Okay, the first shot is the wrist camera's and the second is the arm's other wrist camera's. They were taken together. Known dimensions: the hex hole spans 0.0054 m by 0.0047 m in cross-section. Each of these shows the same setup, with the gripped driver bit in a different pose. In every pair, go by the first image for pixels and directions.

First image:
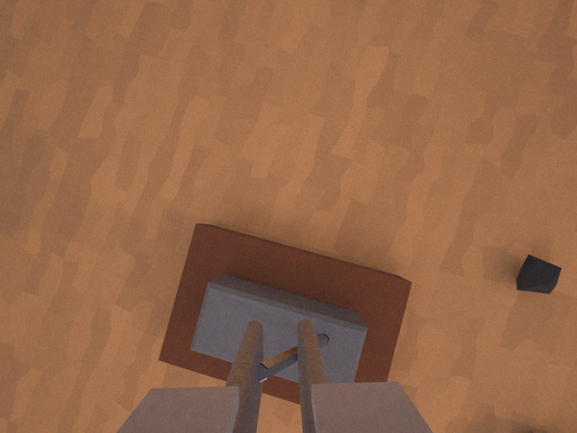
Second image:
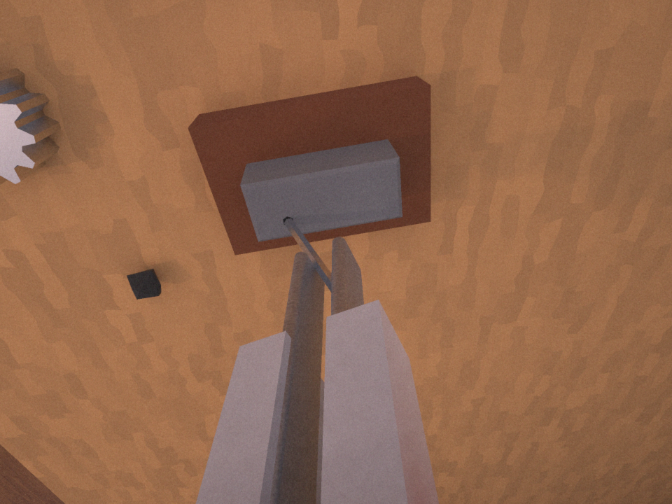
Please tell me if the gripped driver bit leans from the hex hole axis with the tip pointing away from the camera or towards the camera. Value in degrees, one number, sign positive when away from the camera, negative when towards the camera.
12
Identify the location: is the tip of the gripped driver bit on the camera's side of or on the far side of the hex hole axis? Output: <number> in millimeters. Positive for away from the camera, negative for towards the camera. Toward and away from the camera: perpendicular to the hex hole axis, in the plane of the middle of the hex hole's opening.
-0.1
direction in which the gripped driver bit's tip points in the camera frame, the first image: [0.37, 0.21, 0.91]

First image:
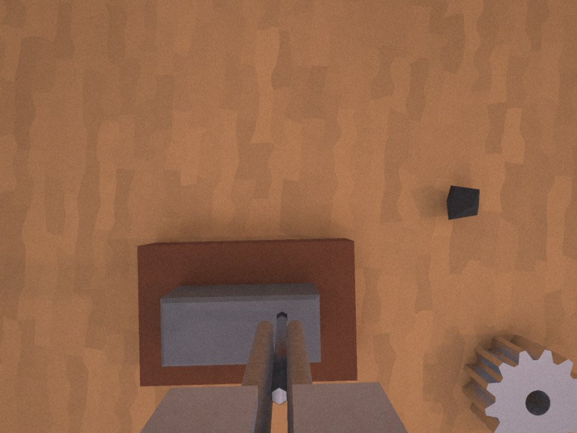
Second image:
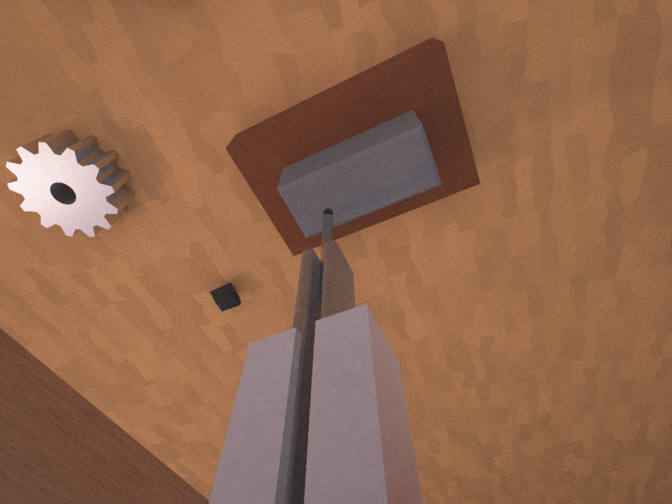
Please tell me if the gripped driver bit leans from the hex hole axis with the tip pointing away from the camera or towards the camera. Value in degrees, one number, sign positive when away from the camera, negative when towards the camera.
0
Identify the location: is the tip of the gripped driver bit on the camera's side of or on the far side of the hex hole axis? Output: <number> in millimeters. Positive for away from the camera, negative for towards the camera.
0.0
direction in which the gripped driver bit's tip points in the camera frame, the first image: [-0.01, 0.01, 1.00]
